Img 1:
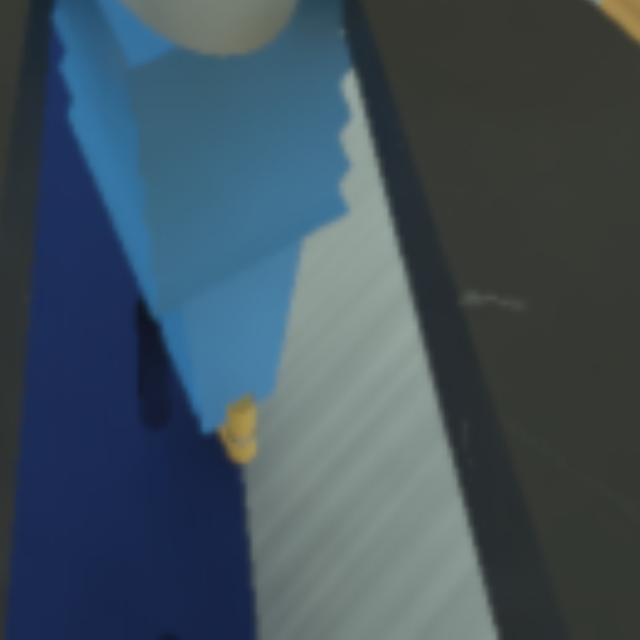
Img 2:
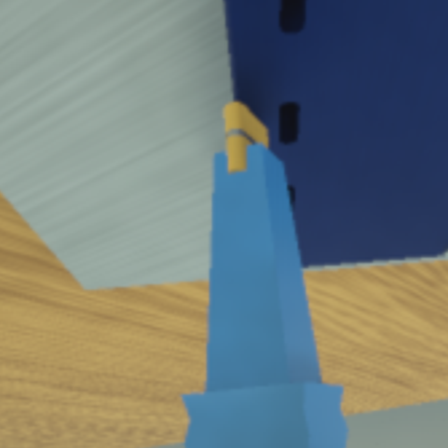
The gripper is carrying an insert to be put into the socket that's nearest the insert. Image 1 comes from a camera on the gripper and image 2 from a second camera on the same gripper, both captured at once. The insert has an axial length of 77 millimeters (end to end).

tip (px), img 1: [220, 399]
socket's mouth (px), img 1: [153, 357]
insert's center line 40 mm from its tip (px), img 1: [199, 102]
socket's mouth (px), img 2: [288, 124]
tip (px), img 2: [246, 118]
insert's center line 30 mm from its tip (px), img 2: [265, 361]
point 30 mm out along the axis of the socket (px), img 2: [312, 350]
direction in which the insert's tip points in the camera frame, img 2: [-0.08, -0.98, 0.16]
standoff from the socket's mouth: 1.0 mm
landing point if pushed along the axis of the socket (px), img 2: [245, 111]
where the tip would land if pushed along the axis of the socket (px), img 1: [221, 403]
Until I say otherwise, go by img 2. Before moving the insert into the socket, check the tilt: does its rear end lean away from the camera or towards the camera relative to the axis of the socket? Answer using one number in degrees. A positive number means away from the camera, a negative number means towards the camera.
6
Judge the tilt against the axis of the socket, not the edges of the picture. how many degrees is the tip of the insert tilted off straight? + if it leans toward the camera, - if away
+6°
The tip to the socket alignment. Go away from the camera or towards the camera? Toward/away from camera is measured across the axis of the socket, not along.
away
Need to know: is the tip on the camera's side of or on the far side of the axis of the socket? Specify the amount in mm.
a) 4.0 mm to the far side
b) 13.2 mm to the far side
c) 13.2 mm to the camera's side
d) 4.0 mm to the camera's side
d
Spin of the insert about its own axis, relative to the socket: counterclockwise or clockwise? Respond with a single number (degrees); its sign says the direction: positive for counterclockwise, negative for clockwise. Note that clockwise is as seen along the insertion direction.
22
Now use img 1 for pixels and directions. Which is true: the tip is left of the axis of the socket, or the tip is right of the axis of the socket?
right
